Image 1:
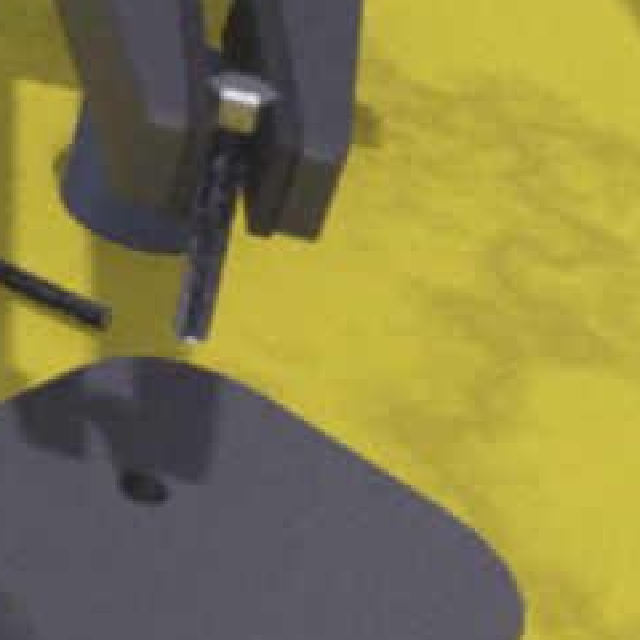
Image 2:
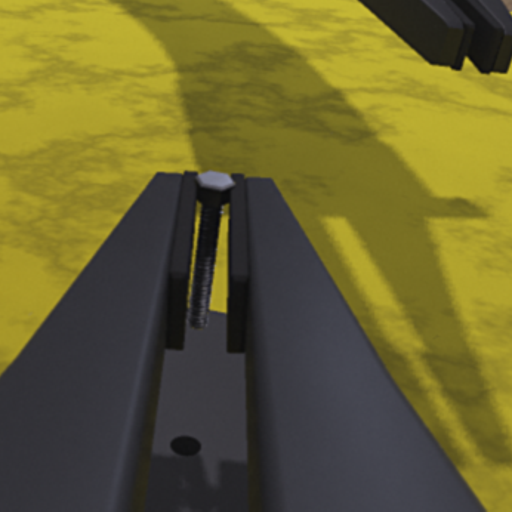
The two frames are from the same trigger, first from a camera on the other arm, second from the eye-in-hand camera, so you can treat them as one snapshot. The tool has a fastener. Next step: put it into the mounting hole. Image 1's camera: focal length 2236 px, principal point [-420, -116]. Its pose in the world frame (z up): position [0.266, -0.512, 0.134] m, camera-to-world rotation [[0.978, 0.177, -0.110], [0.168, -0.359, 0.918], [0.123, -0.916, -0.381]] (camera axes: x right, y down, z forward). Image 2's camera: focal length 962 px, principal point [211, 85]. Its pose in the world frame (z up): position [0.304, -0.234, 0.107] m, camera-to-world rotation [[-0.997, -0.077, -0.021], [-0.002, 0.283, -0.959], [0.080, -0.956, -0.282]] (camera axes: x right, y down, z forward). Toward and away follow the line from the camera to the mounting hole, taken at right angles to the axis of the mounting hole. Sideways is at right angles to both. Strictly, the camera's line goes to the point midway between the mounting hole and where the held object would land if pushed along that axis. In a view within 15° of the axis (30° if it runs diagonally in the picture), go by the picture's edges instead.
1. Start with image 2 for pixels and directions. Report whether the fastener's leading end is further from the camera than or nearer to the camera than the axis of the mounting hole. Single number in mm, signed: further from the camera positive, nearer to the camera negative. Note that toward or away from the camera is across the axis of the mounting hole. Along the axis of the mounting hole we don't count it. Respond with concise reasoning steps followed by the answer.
Image 2: leading end at [196, 323], mounting hole at [185, 445]
Image 1: leading end at [190, 335], mounting hole at [142, 488]
Let g be the gap along the axis, d the offset away from image 2's camera, and s the offset to the right in image 2
s ≈ 0.1 mm
In image 2 it looks 15.8 mm out along the axis: 0.8 g + 0.6 d = 15.8
In image 1 it looks 12.7 mm out along the axis: 0.83 g - 0.55 d - 0.1 s = 12.7
Solving: g = 17.4 mm, d = 3.1 mm
Answer: 3.1
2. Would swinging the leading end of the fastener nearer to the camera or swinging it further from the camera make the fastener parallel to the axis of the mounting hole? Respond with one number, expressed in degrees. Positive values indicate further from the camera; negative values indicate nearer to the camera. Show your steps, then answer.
If it were straight, the fastener would be seen about 60° from end-on
It's seen about 56° from end-on
Its top leans 60 - 56 = 4° nearer to the camera, so its leading end points further from the camera
Answer: -4
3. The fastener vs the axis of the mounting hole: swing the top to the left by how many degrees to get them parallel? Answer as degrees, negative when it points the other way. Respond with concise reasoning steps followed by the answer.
Leading end at [196, 323]
20 mm back along its center line: [213, 193]
If it were straight, that would be at [208, 189]
The difference has a component of 5.5 px to the right
At about 7.62 px/mm, that's 5.5 / 7.62 = 0.7 mm
Its top leans asin(0.7 / 20) = 2° that way, so its leading end points to the left
Answer: 2
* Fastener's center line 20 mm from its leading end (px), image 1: [238, 109]
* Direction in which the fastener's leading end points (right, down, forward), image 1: [-0.10, 0.94, 0.32]
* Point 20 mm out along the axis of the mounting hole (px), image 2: [196, 318]
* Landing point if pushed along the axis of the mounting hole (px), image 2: [187, 432]
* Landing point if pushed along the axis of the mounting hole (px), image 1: [143, 510]
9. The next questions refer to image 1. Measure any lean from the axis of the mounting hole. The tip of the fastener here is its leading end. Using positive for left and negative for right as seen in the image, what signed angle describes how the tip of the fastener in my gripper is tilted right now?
-3°
